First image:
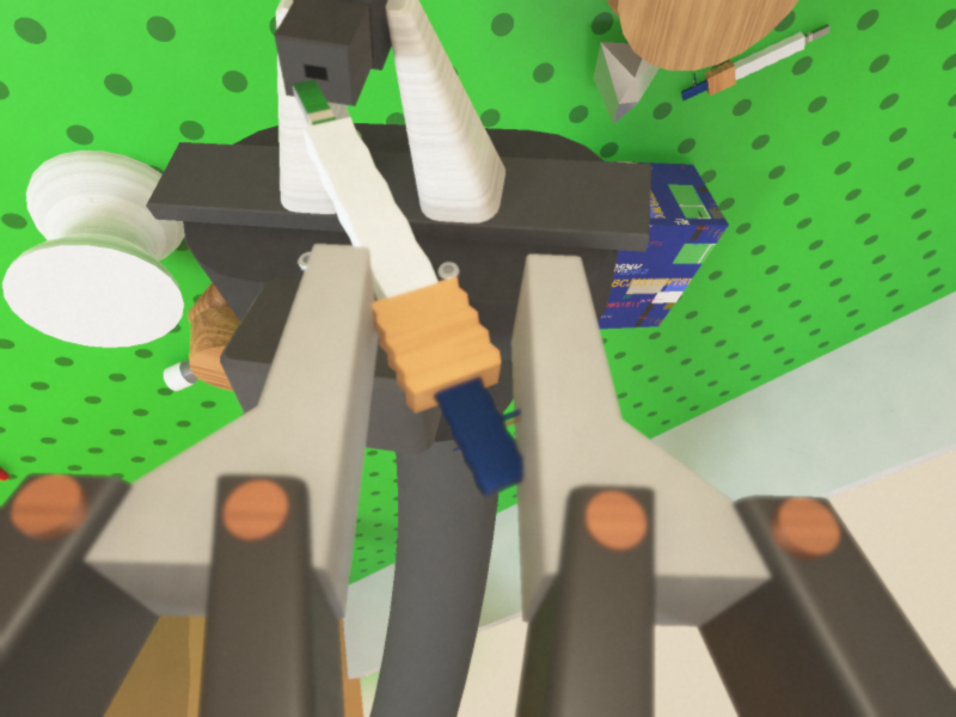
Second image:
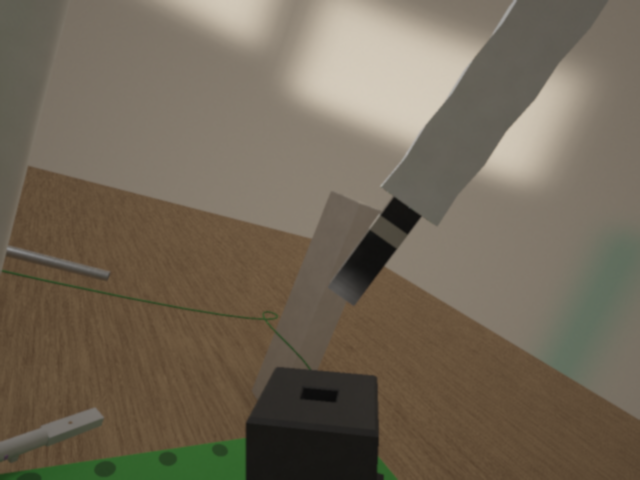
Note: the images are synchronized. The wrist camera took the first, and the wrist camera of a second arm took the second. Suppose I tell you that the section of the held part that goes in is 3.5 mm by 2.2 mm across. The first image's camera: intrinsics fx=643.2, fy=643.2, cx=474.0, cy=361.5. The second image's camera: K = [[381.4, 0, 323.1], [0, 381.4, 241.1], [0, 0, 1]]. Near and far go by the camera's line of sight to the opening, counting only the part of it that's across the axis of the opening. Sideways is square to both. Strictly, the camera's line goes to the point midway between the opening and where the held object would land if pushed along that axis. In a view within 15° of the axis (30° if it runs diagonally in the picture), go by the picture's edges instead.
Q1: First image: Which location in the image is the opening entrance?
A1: (315, 73)

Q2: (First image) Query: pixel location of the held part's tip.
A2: (304, 87)

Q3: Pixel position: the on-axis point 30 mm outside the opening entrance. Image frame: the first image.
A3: (255, 196)

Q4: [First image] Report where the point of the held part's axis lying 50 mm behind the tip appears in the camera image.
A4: (431, 336)

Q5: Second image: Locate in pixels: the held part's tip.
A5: (341, 294)

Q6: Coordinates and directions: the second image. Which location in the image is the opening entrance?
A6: (319, 393)

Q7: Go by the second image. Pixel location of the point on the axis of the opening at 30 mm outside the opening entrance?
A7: (328, 94)

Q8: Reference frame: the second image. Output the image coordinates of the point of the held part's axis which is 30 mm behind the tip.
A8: (521, 51)

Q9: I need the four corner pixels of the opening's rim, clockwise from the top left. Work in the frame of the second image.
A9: (303, 386), (338, 389), (336, 401), (299, 398)

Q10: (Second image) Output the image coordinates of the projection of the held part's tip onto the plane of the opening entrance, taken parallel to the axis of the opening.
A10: (338, 376)

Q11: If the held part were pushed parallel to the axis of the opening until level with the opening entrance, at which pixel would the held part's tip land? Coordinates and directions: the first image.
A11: (322, 52)

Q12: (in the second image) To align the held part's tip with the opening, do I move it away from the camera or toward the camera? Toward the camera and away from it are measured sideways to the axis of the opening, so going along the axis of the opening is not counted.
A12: toward

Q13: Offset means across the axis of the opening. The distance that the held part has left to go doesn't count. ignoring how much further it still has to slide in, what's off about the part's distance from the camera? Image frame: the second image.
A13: it's too far

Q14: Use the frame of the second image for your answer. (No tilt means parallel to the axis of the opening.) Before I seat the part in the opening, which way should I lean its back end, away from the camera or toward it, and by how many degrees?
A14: Away from the camera, by 4 degrees.

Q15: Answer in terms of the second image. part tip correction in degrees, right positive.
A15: 33

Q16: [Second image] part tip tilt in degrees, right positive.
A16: -33

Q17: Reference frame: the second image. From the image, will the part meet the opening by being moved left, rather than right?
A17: Yes

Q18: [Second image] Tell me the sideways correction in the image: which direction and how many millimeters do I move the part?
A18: Left, 2.0 mm

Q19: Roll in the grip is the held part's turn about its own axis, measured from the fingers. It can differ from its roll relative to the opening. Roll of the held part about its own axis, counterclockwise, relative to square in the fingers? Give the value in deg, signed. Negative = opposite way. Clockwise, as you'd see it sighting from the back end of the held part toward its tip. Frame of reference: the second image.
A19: 0
